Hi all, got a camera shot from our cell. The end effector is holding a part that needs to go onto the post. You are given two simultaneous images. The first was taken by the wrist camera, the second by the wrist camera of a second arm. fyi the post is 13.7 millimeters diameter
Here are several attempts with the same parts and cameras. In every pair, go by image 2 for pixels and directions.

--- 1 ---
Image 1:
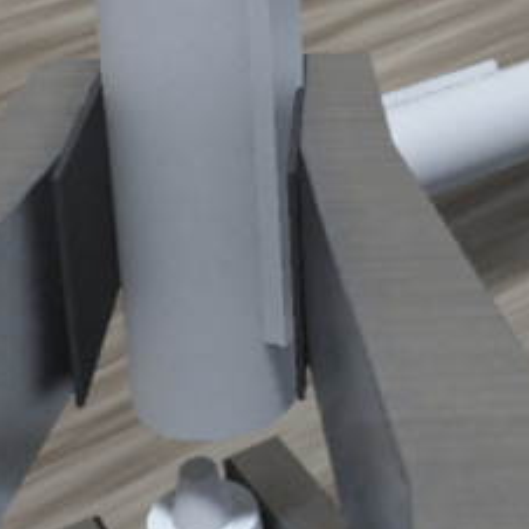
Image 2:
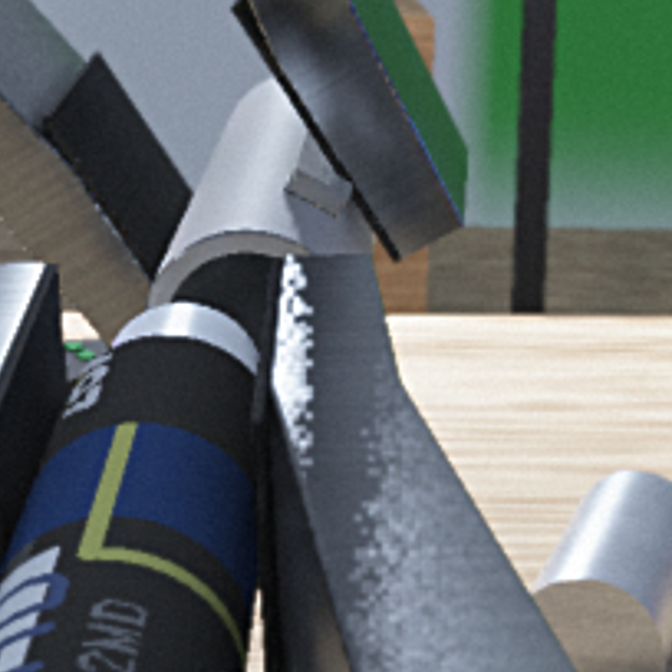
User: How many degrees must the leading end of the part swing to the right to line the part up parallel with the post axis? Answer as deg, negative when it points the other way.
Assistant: +3
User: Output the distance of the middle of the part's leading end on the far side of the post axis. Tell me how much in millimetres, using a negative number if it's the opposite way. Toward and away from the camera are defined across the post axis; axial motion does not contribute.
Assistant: +1.2
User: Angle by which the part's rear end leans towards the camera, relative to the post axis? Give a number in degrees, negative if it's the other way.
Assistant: 0
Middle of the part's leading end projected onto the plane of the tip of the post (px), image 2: [243, 365]
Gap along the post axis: 7.1 mm

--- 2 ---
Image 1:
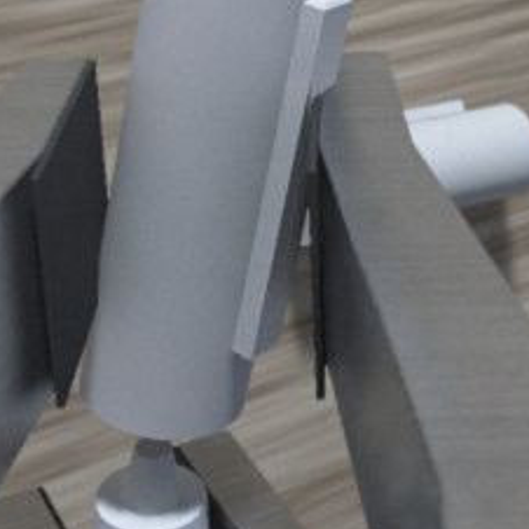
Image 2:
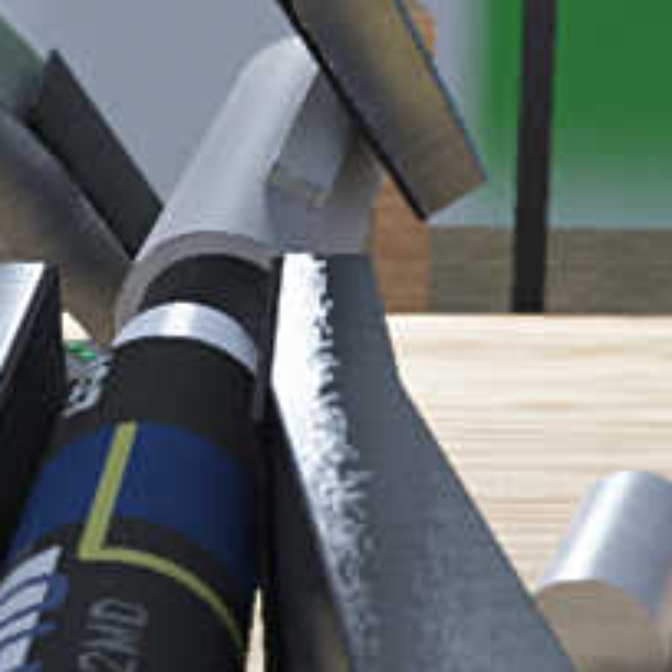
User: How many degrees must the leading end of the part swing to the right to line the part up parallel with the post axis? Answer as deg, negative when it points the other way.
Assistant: +5
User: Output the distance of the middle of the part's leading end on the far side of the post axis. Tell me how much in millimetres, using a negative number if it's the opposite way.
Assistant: +1.1
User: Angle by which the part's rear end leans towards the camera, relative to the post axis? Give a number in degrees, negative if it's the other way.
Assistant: +5
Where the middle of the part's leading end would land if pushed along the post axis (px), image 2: [214, 359]
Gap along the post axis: 5.9 mm

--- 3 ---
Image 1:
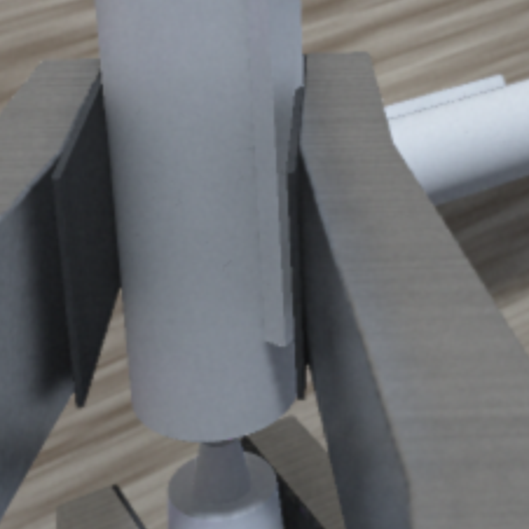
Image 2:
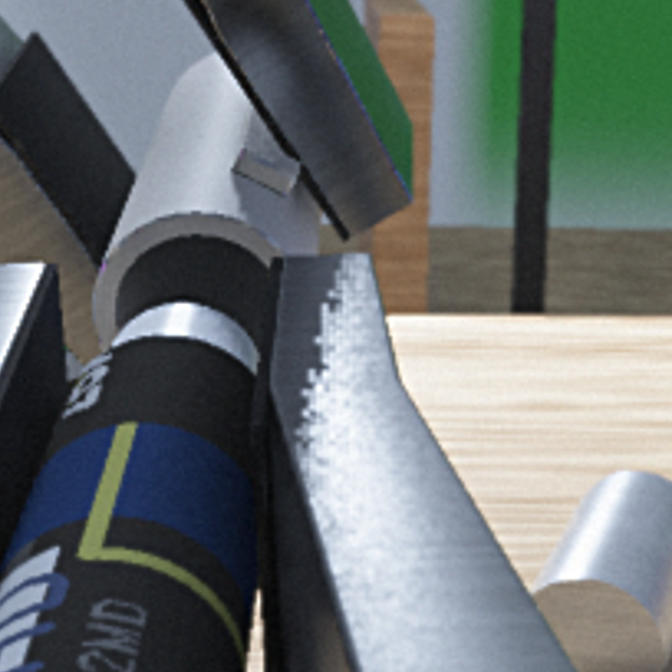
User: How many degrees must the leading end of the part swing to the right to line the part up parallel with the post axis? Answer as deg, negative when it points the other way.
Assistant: 0
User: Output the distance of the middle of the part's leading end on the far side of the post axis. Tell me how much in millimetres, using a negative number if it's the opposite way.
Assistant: 0.0
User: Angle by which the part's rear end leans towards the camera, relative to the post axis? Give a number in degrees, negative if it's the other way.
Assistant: 0
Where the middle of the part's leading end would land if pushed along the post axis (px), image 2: [193, 341]
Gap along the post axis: 5.8 mm

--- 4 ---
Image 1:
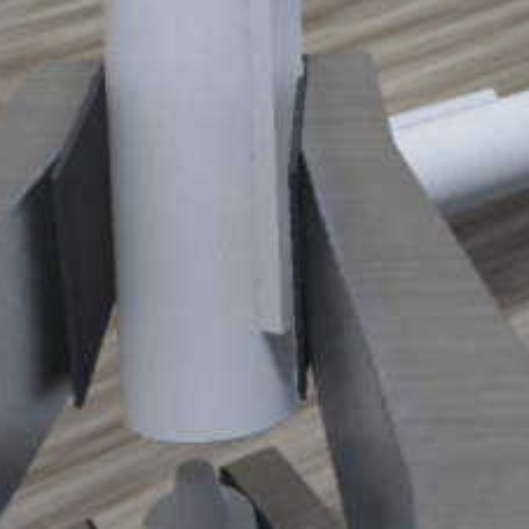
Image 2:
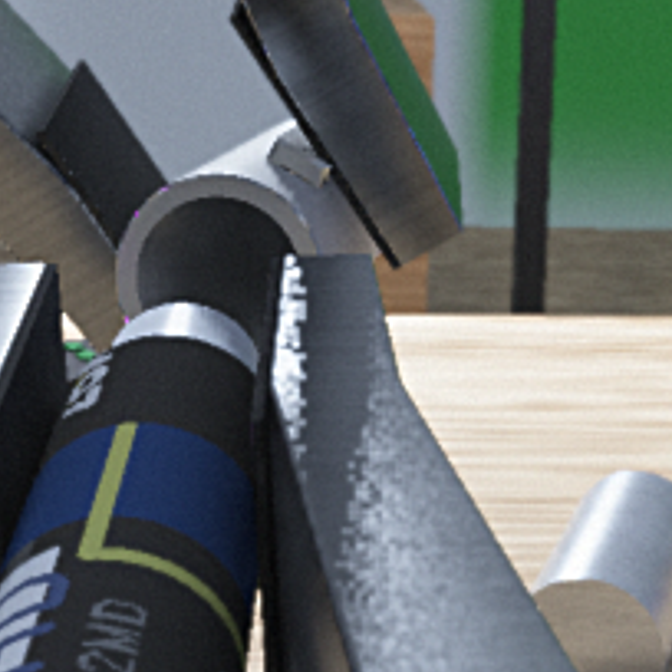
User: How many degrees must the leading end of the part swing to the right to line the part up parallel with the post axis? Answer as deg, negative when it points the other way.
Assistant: +10
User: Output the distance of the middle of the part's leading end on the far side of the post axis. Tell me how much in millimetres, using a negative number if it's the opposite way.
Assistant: -2.3
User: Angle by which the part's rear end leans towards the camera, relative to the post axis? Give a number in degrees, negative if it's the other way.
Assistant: -10
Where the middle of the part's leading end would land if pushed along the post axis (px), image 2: [209, 319]
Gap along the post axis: 8.5 mm

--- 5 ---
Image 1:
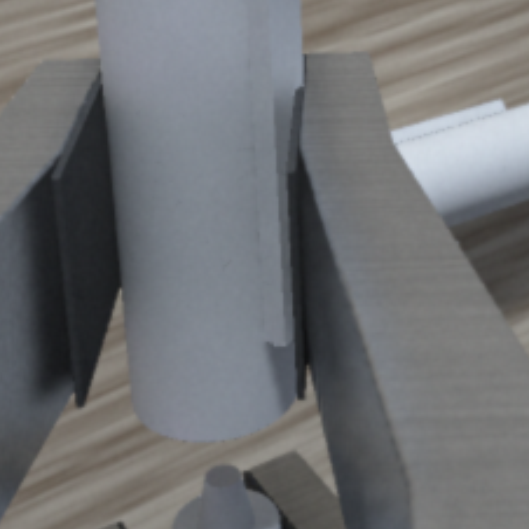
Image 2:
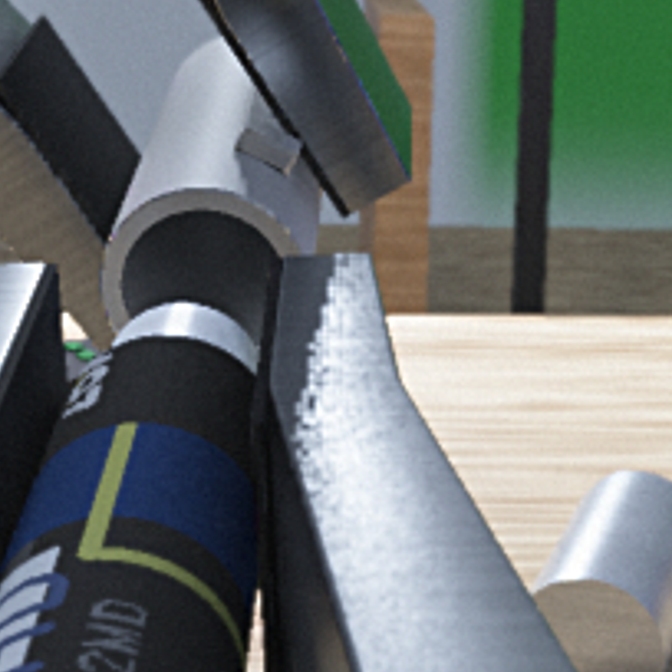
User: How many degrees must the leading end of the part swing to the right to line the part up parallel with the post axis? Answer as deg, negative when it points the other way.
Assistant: 0
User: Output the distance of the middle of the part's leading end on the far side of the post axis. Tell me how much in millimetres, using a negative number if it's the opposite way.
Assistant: -0.1
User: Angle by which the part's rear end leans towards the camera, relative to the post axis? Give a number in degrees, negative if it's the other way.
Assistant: 0
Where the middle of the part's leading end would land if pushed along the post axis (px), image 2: [190, 339]
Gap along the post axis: 11.4 mm
